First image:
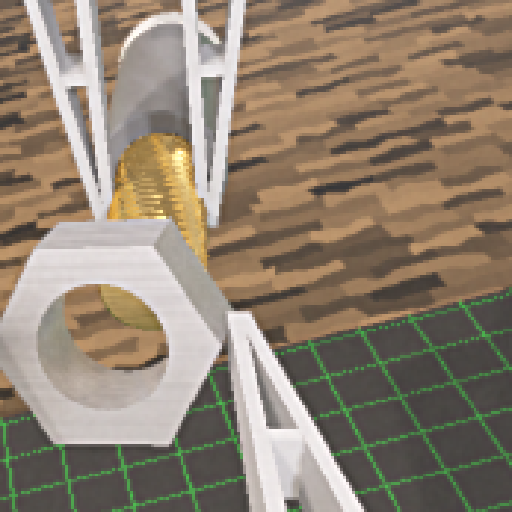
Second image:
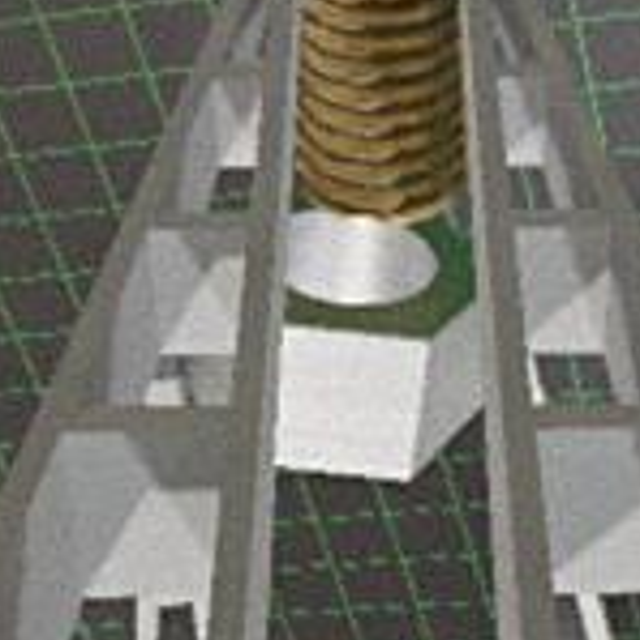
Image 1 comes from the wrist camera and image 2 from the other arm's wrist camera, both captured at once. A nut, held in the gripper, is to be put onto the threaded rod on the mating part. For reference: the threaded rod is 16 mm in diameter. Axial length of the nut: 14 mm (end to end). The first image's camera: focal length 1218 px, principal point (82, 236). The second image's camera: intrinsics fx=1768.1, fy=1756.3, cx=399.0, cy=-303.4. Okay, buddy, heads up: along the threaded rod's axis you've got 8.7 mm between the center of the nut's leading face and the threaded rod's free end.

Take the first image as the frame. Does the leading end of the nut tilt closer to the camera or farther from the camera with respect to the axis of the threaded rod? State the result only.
farther

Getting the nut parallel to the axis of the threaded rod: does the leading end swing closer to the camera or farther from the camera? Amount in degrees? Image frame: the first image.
closer, 8 degrees

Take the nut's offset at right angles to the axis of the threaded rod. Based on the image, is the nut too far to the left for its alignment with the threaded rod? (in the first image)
Yes

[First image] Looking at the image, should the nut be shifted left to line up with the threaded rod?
No

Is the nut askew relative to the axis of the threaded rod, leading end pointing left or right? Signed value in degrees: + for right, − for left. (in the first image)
9

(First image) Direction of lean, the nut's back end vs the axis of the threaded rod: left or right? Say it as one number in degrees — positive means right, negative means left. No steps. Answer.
-9
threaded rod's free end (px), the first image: (150, 283)
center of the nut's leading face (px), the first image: (123, 312)
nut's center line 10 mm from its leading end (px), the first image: (108, 338)
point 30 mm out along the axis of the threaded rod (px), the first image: (139, 396)
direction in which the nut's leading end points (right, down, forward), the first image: [0.23, -0.26, 0.94]
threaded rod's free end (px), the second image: (381, 175)
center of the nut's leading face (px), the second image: (347, 254)
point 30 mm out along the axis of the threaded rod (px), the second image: (381, 432)
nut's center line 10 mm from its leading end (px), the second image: (334, 350)
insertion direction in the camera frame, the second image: [0.00, -0.93, -0.36]
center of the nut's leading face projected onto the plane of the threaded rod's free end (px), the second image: (346, 176)
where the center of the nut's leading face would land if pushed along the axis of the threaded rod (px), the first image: (127, 283)

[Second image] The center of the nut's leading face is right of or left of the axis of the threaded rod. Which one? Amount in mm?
left, 3.2 mm
